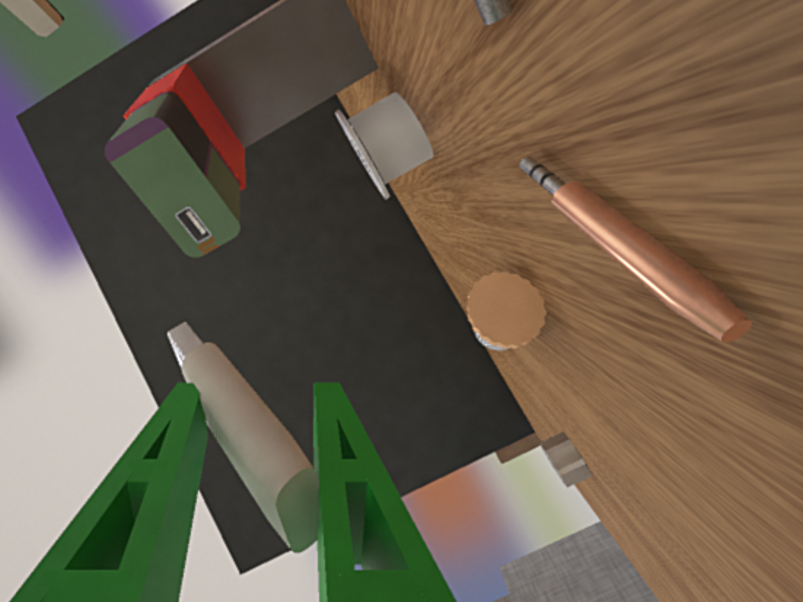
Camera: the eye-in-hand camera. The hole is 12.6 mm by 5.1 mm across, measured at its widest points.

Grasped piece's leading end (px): (184, 347)
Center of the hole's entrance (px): (193, 225)
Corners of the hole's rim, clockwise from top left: (176, 215), (189, 207), (210, 234), (198, 242)
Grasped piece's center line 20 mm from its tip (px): (225, 403)
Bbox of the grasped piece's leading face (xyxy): [166, 320, 201, 372]
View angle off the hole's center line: 29°
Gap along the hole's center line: 59.9 mm
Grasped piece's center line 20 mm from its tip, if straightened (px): (172, 427)
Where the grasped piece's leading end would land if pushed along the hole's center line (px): (203, 219)

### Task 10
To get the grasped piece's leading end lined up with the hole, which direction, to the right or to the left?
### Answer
Left

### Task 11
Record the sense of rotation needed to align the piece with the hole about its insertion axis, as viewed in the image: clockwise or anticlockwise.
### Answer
anticlockwise

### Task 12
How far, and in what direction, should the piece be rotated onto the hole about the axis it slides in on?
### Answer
18 degrees counterclockwise

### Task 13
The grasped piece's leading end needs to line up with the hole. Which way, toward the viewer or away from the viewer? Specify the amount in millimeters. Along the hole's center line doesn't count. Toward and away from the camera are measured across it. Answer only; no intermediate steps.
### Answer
2.8 mm away

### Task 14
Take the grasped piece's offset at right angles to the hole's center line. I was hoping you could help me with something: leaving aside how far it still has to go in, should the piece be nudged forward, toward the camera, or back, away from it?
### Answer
back

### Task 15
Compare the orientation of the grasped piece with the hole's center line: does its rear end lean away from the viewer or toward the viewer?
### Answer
Toward

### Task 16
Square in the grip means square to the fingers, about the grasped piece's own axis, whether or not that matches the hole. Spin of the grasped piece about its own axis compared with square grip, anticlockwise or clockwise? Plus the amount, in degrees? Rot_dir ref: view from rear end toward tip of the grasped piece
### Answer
14° anticlockwise
